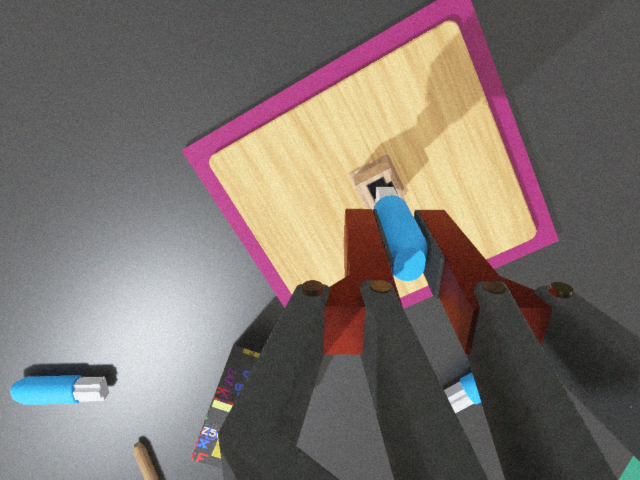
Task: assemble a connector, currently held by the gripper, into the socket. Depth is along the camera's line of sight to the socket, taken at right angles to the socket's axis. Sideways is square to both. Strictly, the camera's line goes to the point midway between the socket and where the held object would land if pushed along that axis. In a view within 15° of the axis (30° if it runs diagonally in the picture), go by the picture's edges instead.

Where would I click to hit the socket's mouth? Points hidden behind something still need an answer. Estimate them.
(381, 194)

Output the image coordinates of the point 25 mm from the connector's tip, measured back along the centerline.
(394, 226)

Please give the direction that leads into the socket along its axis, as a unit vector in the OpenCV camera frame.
[0.03, -0.38, 0.93]

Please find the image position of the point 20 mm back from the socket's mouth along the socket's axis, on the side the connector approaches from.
(386, 208)

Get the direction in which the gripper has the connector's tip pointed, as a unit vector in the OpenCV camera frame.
[-0.01, -0.44, 0.90]

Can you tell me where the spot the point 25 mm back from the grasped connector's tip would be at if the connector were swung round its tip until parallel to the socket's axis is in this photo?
(391, 221)

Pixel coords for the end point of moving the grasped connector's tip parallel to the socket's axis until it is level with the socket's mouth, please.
(381, 194)

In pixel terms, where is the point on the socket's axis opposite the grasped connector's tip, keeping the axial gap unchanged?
(383, 200)

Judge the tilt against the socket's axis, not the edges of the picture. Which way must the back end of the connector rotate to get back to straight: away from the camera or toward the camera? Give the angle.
Toward the camera, 5°

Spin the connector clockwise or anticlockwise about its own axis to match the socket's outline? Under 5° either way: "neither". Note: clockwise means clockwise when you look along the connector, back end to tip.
Anticlockwise

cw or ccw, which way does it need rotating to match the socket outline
ccw

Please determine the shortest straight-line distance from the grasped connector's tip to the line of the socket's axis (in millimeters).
0 mm
